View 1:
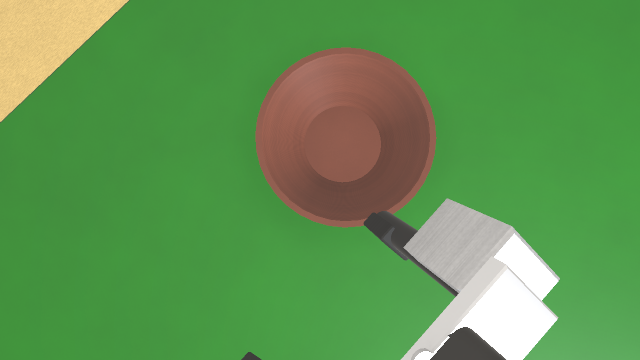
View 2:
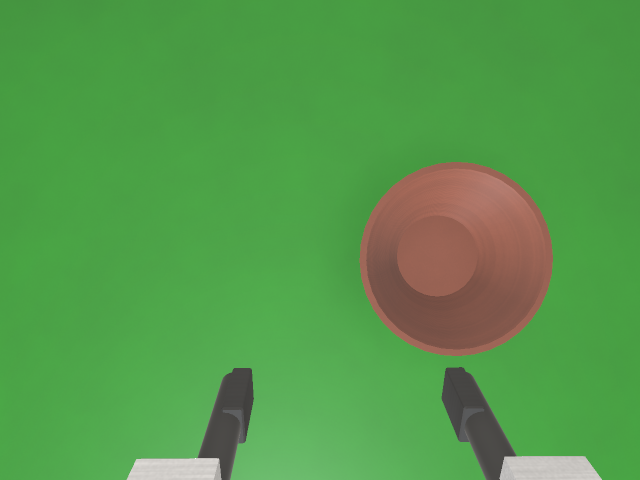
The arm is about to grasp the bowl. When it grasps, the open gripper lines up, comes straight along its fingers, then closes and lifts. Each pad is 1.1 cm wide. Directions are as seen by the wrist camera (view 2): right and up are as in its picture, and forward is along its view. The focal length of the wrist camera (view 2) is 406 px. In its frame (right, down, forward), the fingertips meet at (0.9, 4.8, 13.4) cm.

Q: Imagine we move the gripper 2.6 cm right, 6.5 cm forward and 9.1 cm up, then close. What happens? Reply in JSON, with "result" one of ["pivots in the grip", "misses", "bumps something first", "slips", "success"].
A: {"result": "misses"}

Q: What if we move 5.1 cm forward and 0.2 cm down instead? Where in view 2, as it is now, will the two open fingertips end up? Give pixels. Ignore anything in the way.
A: (271, 348) and (409, 348)
